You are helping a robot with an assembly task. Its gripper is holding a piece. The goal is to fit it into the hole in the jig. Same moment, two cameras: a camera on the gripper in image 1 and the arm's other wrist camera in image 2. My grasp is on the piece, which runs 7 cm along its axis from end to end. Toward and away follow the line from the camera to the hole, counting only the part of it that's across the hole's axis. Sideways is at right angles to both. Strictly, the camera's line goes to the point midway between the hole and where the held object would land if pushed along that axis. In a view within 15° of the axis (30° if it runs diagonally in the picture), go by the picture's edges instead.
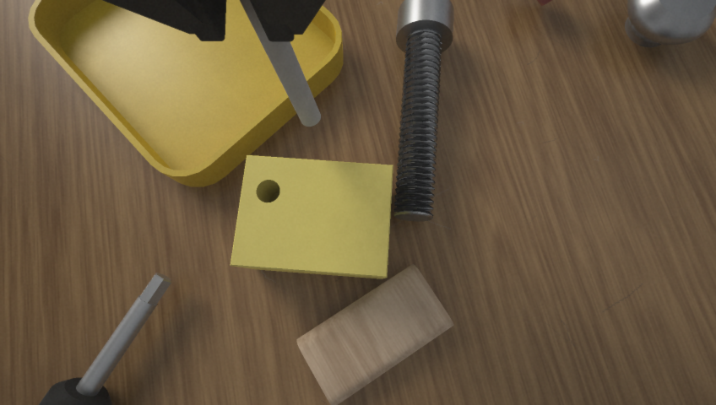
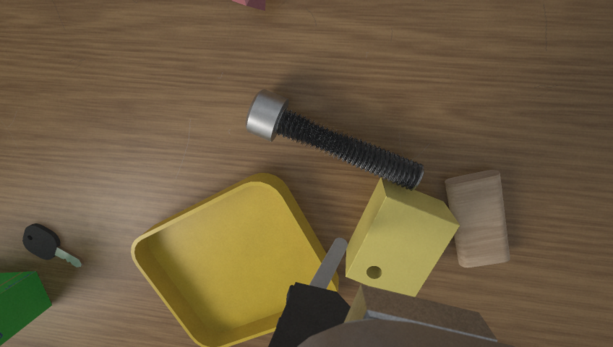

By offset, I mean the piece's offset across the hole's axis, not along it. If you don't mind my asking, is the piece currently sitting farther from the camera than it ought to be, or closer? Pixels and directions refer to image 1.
farther
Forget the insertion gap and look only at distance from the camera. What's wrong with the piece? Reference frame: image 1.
Too far from the camera.
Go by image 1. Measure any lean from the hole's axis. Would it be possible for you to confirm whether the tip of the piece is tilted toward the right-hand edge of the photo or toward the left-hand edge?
It is tilted toward the right-hand edge.
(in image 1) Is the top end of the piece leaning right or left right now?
Left
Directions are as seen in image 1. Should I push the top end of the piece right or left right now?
Right
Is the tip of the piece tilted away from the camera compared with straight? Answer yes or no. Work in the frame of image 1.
no
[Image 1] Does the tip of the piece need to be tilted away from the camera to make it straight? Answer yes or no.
yes
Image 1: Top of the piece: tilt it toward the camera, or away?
Toward
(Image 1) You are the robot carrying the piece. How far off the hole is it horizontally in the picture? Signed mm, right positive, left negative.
+25 mm
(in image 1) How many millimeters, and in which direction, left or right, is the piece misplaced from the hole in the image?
25 mm, right
